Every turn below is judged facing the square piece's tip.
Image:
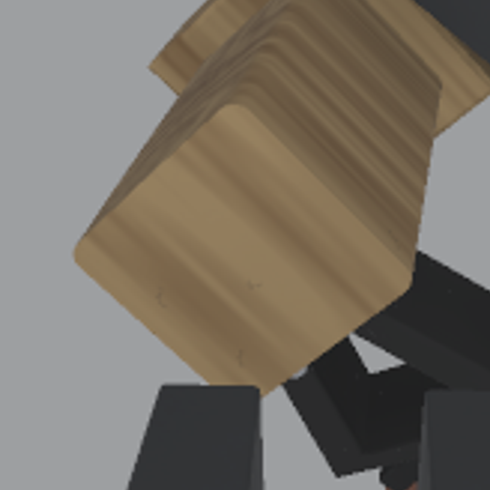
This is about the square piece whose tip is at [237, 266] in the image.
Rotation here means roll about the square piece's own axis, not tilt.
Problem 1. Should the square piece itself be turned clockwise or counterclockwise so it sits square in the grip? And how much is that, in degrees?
counterclockwise, 6°
